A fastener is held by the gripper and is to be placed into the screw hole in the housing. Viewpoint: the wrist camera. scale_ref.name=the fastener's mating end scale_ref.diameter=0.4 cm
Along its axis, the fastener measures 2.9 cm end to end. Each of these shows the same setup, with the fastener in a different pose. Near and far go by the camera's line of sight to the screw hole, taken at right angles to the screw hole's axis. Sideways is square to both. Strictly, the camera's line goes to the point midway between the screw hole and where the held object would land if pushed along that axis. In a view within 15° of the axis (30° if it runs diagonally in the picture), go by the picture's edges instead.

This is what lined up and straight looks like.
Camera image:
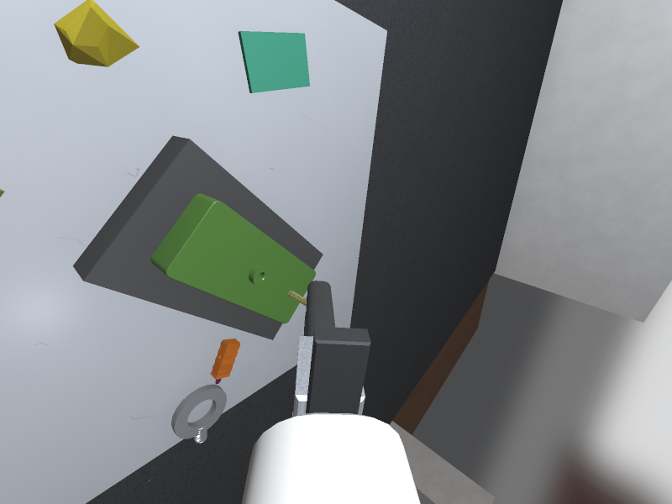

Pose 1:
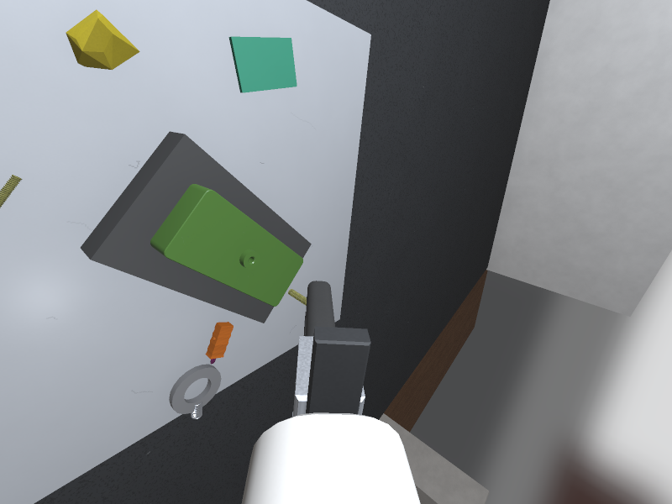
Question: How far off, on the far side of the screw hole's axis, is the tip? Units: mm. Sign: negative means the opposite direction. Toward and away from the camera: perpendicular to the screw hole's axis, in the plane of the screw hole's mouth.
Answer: -6.4

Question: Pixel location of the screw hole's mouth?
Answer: [251, 260]

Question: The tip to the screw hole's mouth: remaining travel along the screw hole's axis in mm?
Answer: 52.1 mm

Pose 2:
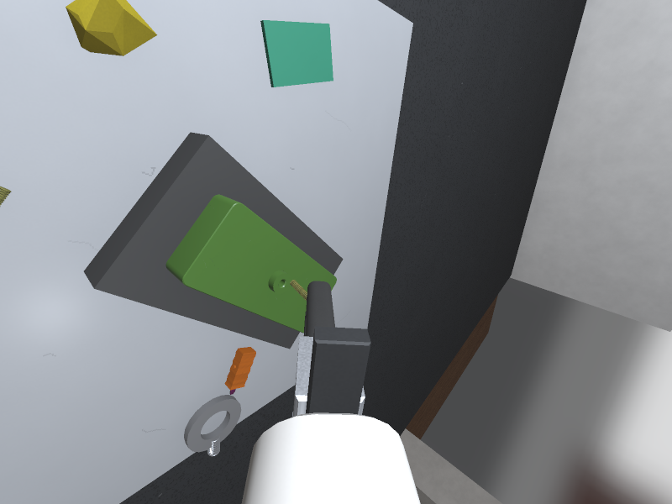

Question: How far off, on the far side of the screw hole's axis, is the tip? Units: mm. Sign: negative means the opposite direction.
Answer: -2.2

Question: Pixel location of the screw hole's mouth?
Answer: [282, 283]

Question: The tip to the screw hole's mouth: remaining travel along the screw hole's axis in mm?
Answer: 8.4 mm

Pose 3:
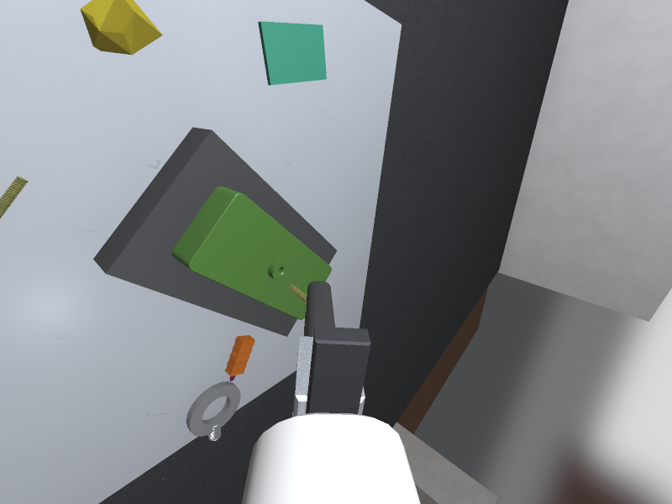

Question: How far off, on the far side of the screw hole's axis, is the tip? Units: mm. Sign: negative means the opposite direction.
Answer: -4.7

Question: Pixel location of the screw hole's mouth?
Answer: [281, 271]

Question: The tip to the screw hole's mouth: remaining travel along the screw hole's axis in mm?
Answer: 18.4 mm

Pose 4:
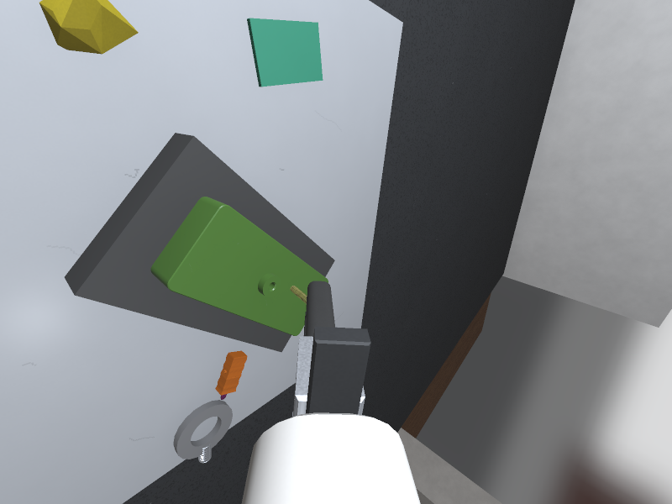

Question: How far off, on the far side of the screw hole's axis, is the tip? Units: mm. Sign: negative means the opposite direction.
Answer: 6.0

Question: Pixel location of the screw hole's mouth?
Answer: [272, 286]

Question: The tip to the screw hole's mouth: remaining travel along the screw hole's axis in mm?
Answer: 9.2 mm

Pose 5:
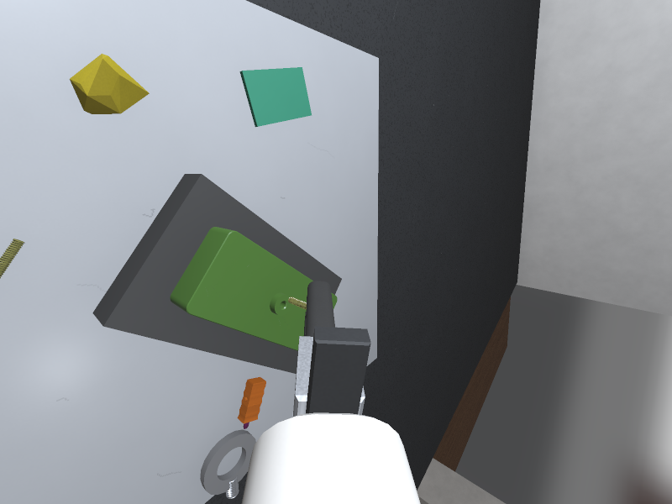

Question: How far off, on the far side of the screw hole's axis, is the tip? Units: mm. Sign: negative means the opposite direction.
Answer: -4.3

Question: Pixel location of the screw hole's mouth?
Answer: [283, 305]

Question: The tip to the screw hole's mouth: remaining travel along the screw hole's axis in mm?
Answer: 8.3 mm
